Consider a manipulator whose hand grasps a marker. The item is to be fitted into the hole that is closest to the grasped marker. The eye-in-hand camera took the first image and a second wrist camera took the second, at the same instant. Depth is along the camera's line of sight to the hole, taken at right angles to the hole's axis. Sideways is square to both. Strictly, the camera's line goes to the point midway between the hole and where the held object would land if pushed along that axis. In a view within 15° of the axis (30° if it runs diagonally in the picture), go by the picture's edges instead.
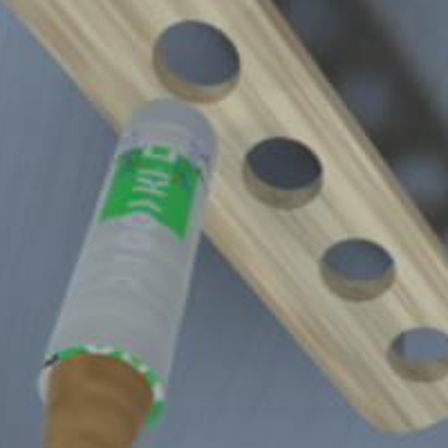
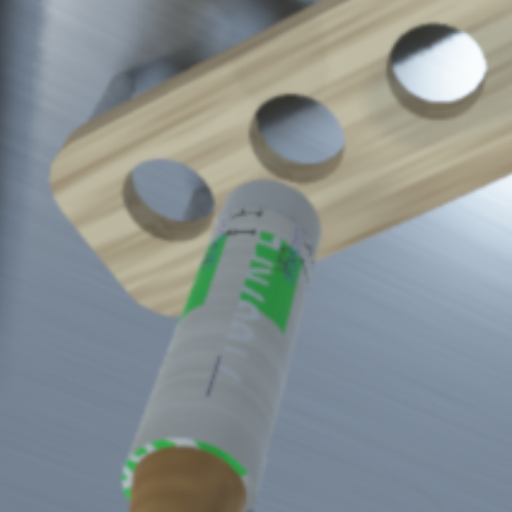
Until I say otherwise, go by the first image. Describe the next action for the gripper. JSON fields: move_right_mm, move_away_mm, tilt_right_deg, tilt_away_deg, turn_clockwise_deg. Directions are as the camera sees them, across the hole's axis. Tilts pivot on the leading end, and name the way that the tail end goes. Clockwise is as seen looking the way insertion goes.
{"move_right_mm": 0.2, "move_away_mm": 0.1, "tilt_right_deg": -1, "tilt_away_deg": 0, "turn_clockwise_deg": 0}

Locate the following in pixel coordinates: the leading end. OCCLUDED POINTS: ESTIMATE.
(171, 138)

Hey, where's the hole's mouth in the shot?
(196, 63)

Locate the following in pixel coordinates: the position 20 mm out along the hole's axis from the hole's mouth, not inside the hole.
(180, 115)

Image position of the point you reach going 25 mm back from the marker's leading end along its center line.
(149, 220)

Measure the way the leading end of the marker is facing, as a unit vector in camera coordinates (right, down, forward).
[0.00, -0.70, 0.72]

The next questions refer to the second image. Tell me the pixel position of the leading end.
(271, 222)

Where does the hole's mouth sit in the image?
(297, 139)

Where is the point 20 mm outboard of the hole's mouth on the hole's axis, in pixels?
(280, 195)

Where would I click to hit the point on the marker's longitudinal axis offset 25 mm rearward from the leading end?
(245, 308)

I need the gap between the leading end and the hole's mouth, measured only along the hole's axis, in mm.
29

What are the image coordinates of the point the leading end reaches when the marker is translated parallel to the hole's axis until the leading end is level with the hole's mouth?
(296, 140)

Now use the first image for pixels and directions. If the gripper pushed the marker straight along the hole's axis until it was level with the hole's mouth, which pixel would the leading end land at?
(195, 62)
